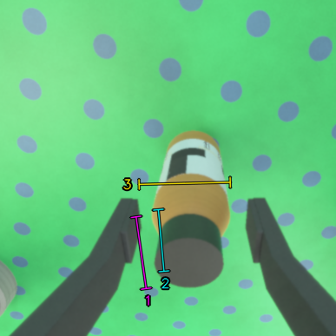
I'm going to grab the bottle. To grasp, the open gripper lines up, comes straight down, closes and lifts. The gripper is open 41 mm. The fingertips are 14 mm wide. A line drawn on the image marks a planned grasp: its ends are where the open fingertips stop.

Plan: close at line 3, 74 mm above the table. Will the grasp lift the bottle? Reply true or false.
false
